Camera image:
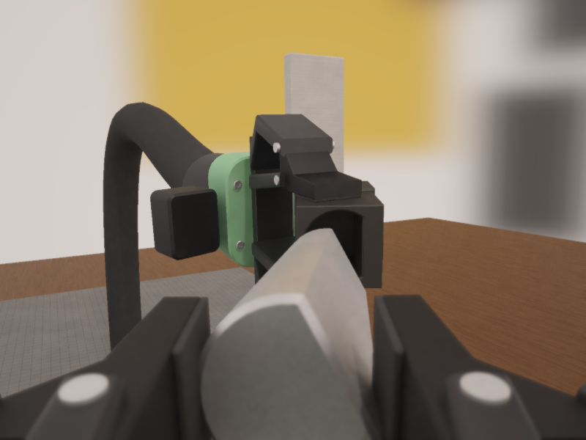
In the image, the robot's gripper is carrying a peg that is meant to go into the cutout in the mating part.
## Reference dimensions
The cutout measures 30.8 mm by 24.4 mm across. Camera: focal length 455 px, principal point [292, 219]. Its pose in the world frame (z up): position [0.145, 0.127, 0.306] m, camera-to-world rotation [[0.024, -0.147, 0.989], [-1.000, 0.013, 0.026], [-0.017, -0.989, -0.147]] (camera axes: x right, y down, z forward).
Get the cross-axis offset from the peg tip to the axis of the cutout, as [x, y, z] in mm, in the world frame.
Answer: [0.0, -6.8, -0.6]
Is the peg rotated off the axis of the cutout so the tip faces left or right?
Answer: right
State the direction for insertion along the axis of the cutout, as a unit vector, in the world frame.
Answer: [1.00, 0.00, 0.07]
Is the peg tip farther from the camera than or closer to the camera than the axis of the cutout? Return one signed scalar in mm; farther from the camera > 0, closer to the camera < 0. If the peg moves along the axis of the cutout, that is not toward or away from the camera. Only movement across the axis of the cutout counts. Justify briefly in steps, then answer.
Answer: Tip at [327, 270], cutout at [340, 248]
Gap along the axis ≈ 29.6 mm
Pushed straight in, it lands at [323, 246]
Its miss has a component of 4.6 px closer to the camera
Scale that way ≈ 2.36 px/mm
Offset = 4.6 / 2.36 = 1.9 mm
Answer: -1.9
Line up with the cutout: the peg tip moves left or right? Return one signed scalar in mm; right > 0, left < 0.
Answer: 6.5
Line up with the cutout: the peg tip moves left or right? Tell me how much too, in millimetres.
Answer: right, 6.5 mm
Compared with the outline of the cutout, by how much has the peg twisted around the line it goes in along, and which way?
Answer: Anticlockwise, 28°.
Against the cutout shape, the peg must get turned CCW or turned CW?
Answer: CW
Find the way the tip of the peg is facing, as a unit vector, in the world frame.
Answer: [0.99, -0.11, -0.06]
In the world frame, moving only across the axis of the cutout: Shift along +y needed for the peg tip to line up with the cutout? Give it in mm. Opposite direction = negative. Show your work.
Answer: Move right ≈ 6.5 mm, along [-0.02, -0.98, 0.20]
Move farther from the camera ≈ 1.9 mm, along [0.07, -0.20, -0.98]
y: 6.5 × -0.98 + 1.9 × -0.2 = -6.8 mm
Answer: -6.8
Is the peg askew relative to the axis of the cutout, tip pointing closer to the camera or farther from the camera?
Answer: farther
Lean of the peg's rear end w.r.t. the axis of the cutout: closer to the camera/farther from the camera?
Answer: closer
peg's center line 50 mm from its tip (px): [315, 312]
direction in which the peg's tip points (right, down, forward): [0.13, -0.09, 0.99]
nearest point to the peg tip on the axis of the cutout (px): [346, 272]
